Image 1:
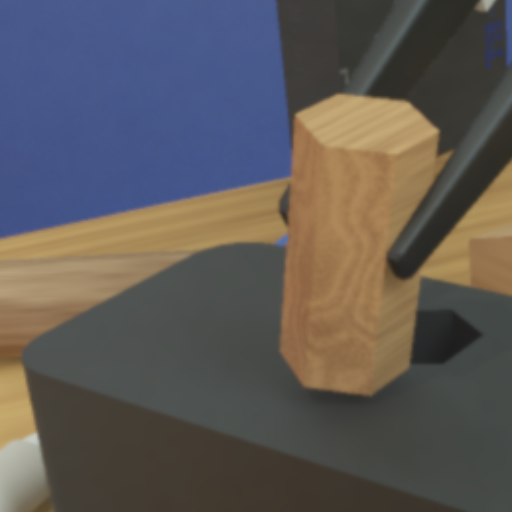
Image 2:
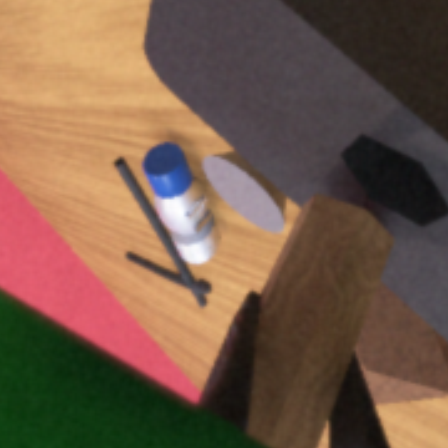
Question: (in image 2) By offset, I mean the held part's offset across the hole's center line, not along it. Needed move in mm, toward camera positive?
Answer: 16 mm
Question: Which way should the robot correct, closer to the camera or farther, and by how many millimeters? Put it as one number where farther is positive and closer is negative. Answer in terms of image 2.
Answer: -16 mm
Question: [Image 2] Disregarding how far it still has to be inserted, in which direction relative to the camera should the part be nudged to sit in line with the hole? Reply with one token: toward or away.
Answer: toward
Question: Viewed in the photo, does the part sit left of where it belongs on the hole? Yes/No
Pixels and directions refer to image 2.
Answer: Yes
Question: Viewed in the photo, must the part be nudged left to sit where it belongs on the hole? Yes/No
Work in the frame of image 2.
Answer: No
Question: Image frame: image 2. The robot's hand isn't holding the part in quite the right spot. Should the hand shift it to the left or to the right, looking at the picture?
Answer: It should shift it to the right.
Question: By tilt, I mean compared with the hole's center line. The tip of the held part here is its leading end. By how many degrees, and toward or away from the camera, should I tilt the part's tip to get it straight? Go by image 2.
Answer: 1.8 degrees, away from the camera.
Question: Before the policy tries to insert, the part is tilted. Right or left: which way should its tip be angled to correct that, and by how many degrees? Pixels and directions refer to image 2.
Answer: Right, 11.4 degrees
